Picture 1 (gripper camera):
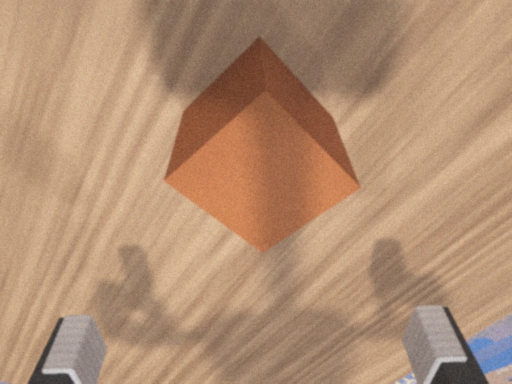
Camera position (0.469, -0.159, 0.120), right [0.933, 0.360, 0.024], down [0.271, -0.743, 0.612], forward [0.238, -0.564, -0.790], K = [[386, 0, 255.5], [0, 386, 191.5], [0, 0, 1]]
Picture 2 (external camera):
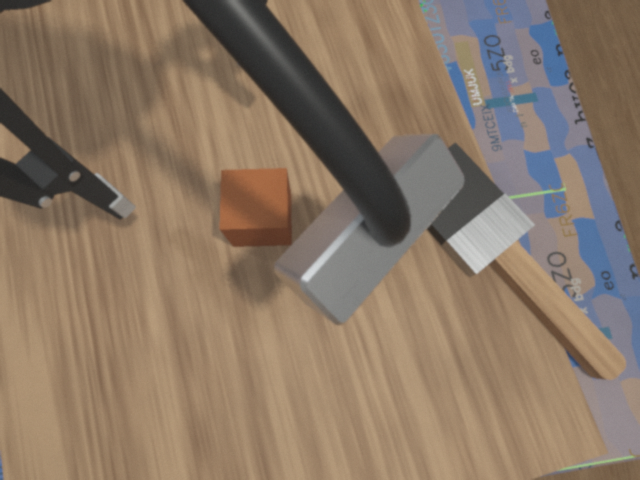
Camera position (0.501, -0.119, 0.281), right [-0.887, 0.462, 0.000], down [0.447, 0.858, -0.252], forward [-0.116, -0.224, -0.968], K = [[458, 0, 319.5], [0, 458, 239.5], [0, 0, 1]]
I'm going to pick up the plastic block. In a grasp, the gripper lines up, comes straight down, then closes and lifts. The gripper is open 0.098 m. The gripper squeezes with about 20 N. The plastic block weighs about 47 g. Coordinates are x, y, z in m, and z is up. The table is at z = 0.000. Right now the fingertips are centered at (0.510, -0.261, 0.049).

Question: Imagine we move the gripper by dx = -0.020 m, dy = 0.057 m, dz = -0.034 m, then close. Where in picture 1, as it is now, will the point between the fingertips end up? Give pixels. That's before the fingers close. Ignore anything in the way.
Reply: (257, 107)

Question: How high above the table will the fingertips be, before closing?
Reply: 0.015 m

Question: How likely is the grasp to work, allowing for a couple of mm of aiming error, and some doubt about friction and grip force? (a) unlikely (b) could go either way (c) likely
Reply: b

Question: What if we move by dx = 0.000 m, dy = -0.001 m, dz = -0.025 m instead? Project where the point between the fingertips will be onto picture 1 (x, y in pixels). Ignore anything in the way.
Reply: (252, 269)

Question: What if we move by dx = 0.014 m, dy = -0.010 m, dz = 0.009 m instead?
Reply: (284, 376)

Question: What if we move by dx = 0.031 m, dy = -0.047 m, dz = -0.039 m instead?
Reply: (278, 321)

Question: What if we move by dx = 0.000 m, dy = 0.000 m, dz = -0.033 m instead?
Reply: (253, 250)

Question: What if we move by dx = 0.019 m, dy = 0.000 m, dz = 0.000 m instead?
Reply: (307, 338)

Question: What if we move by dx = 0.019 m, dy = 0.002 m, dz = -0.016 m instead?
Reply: (305, 295)

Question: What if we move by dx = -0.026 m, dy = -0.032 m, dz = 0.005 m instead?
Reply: (150, 378)

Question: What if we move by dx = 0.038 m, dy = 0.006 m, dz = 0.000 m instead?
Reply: (365, 339)
